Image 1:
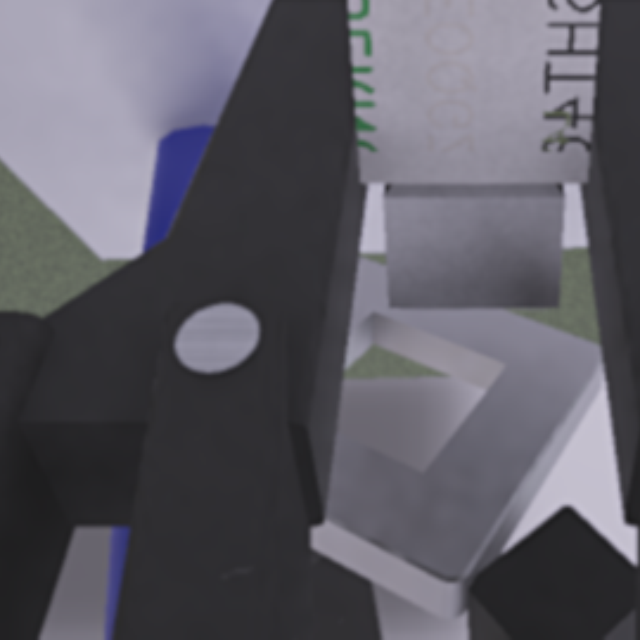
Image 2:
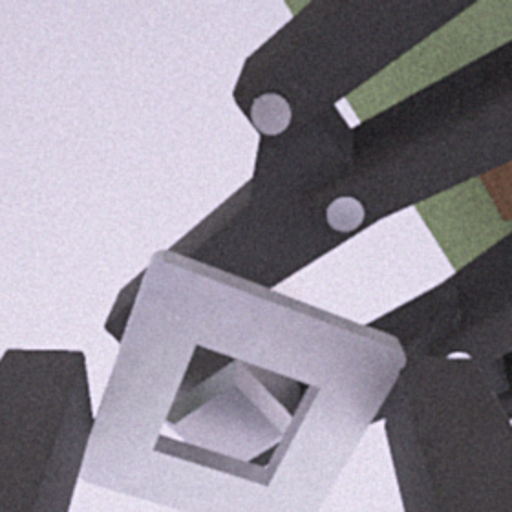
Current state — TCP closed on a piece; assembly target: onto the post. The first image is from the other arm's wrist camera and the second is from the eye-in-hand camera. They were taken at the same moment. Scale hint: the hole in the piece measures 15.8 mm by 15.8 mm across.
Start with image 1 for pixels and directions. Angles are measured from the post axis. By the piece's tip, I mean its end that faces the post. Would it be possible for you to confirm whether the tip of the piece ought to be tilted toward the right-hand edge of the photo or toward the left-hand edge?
It ought to be tilted toward the left-hand edge.
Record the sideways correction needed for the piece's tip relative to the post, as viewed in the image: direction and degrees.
Left, 3°
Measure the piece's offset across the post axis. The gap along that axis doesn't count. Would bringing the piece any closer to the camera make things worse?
Yes
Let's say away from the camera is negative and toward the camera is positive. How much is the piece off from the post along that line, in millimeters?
+6.8 mm
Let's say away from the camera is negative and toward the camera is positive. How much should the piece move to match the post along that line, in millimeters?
-6.8 mm
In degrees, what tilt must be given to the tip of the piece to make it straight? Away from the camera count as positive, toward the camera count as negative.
-5°
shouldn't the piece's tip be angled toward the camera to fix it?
yes
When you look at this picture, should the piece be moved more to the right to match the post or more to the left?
right
